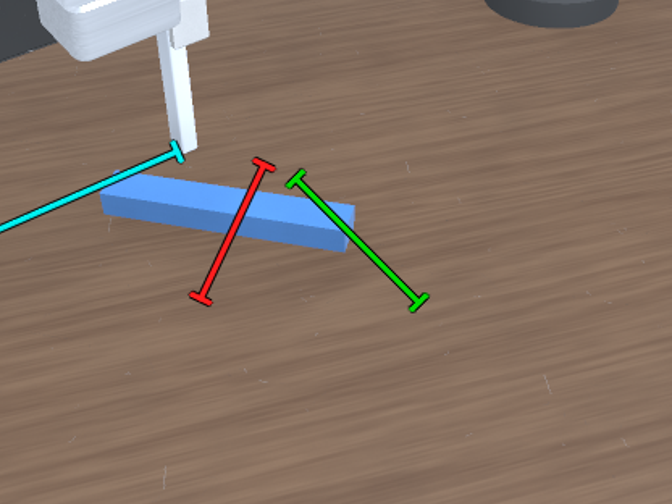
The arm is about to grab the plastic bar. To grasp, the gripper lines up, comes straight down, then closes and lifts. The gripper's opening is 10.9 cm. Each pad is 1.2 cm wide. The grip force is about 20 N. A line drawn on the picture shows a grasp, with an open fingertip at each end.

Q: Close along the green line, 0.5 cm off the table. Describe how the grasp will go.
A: It slips out as the fingers close.
